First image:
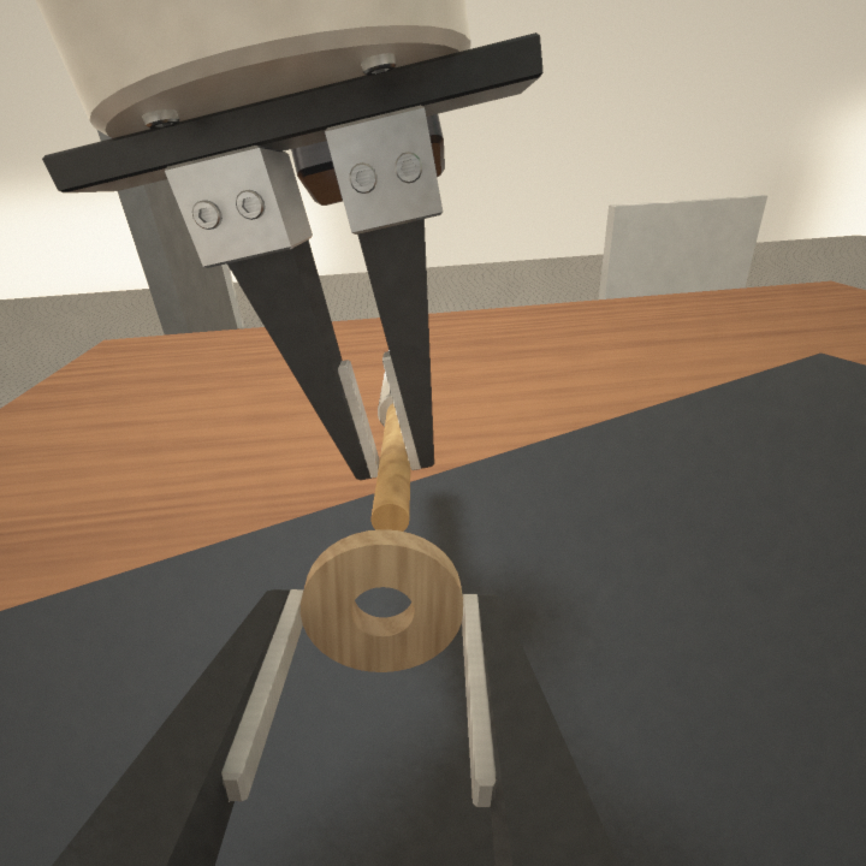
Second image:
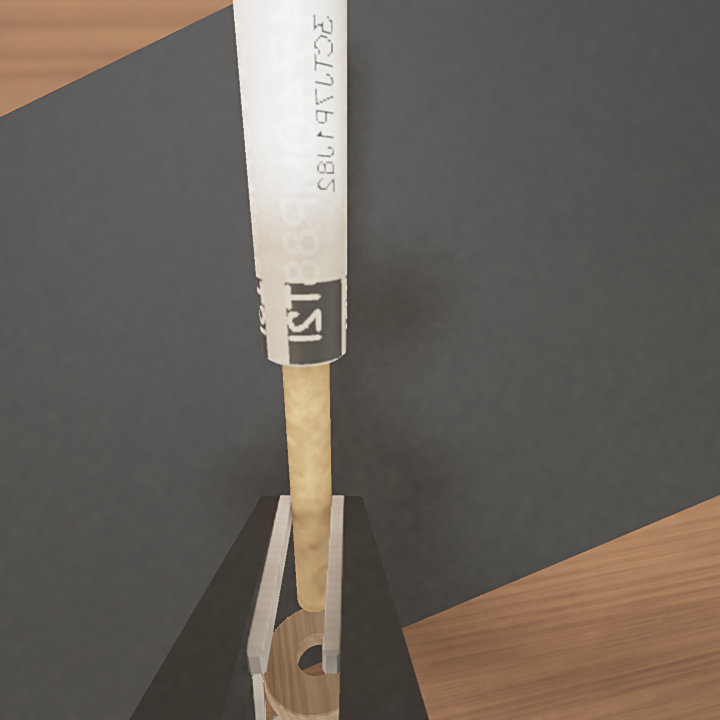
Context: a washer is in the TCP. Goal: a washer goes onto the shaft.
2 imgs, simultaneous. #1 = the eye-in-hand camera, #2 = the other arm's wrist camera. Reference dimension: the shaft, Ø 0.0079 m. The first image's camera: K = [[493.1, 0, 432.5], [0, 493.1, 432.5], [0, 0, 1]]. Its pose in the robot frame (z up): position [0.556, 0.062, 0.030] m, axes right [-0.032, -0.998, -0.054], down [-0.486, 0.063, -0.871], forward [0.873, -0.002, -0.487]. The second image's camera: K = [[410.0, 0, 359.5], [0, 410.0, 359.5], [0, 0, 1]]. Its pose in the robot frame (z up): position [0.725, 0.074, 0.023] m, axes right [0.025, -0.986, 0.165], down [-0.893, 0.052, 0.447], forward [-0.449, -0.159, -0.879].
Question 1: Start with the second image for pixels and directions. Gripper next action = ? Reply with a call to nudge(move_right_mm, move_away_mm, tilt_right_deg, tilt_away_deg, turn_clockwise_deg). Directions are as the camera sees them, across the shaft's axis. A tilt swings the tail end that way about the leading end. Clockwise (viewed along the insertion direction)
nudge(0.1, -0.7, -2, 2, 0)
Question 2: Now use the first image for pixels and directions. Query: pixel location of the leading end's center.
[383, 594]
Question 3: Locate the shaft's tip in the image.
[390, 520]
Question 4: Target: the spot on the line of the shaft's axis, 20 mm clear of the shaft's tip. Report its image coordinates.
[384, 588]
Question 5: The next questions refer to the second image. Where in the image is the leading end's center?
[317, 653]
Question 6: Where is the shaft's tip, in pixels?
[315, 595]
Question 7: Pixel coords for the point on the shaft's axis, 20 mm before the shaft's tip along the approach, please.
[317, 654]
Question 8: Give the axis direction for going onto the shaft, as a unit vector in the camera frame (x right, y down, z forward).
[0.01, -0.92, -0.38]
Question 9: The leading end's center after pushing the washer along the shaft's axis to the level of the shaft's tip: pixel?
[314, 592]
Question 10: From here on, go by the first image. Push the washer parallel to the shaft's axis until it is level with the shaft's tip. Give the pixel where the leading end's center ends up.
[390, 522]
